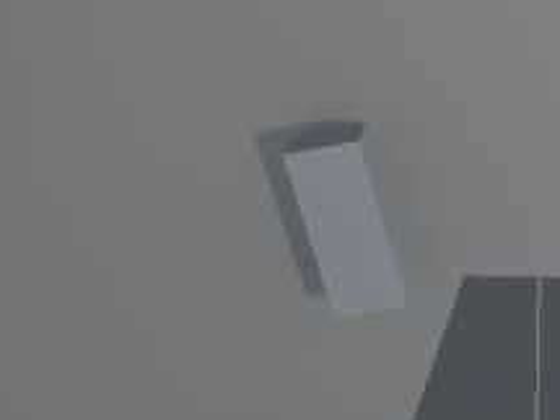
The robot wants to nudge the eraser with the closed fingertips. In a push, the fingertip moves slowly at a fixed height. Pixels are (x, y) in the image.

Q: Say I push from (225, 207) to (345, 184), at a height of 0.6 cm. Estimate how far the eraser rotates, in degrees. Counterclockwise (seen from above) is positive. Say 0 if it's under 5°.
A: -33

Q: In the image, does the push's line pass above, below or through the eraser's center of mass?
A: Above it

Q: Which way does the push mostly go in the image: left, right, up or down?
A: right
